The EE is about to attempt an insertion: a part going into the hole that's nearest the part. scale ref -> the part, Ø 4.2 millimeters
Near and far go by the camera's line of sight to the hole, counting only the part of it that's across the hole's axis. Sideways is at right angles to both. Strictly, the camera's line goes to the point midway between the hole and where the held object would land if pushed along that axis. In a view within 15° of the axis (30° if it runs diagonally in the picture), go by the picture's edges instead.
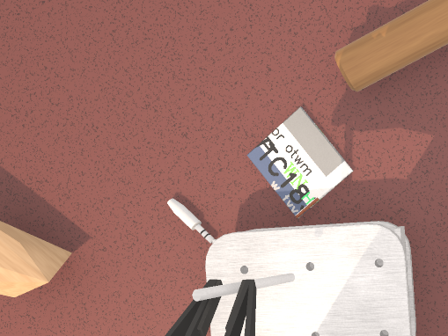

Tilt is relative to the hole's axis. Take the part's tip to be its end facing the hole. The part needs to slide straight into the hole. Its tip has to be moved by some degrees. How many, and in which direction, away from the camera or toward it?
12 degrees, away from the camera.
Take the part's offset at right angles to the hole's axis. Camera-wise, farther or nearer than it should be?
Farther
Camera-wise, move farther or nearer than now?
Nearer
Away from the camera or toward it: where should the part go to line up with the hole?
Toward it
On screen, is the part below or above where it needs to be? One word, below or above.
below
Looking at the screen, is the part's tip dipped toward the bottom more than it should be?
Yes
